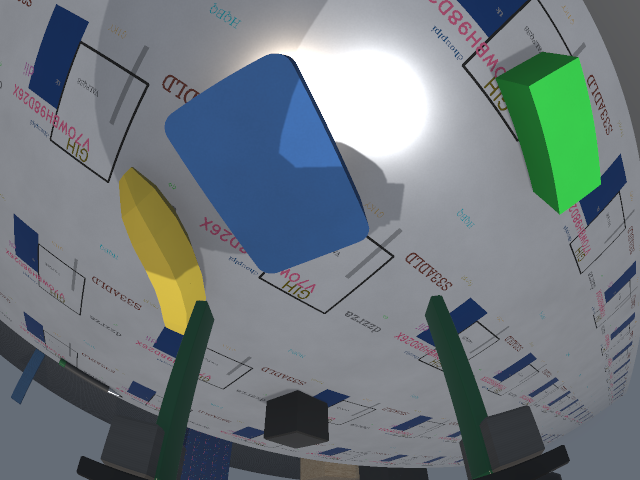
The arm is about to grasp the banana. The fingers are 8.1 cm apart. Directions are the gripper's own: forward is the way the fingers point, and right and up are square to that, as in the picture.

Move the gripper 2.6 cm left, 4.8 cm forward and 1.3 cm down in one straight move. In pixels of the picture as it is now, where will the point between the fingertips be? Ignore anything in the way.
(268, 257)

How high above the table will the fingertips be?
0.7 cm

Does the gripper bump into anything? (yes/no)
yes

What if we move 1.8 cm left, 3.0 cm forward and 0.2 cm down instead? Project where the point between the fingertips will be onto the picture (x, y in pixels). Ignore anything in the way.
(278, 262)

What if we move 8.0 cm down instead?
(321, 400)

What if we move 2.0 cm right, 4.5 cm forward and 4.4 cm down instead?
(353, 301)

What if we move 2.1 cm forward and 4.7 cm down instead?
(320, 339)
